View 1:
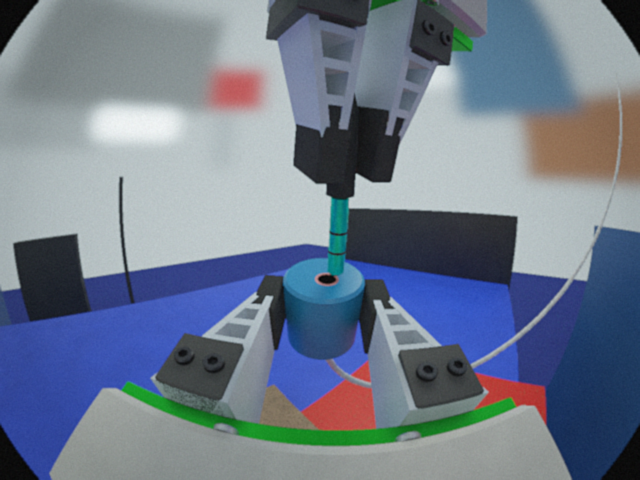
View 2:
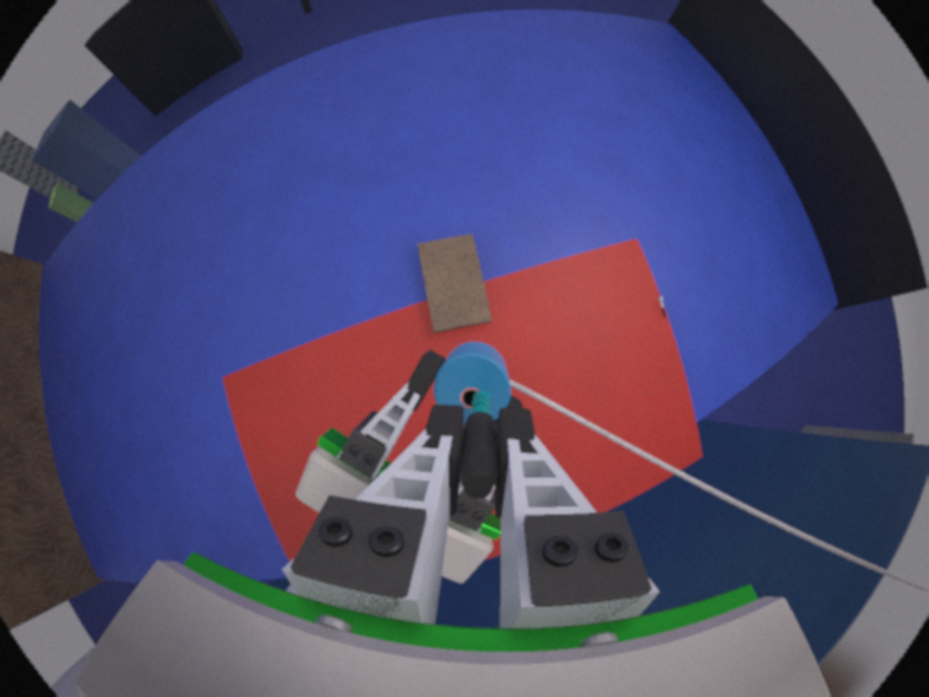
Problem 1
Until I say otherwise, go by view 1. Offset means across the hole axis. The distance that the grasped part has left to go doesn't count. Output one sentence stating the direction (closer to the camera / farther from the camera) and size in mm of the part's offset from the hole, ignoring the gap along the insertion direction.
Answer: The part is 2.7 mm farther from the camera.
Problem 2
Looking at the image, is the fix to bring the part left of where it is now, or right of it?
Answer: The fix is to bring it left.
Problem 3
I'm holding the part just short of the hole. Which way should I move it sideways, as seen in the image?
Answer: Left.
